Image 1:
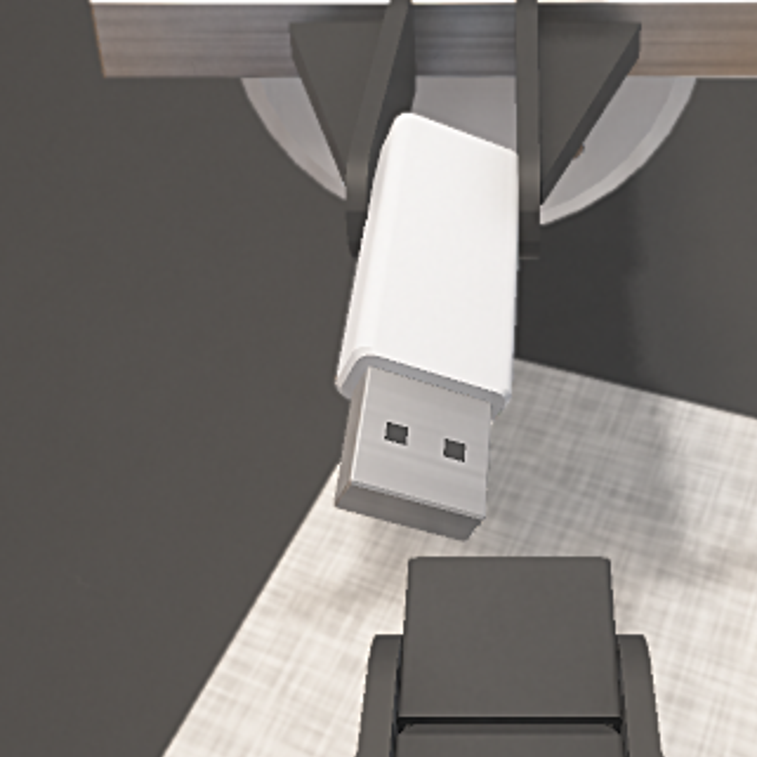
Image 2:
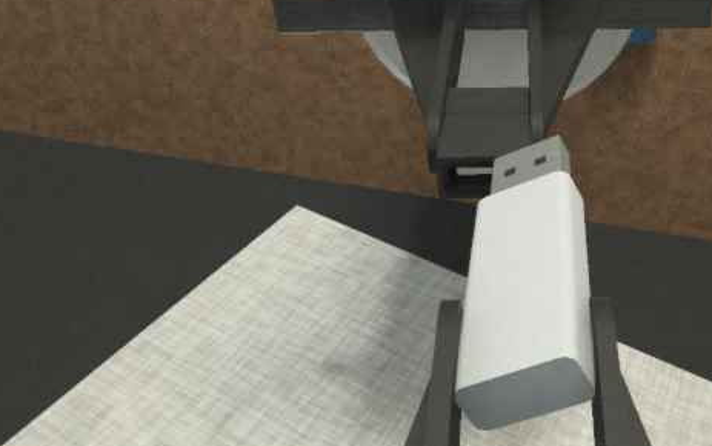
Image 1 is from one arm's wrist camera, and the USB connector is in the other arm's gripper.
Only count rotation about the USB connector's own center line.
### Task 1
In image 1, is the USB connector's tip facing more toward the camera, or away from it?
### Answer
toward
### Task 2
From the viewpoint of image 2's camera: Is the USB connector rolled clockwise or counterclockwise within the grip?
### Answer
counterclockwise
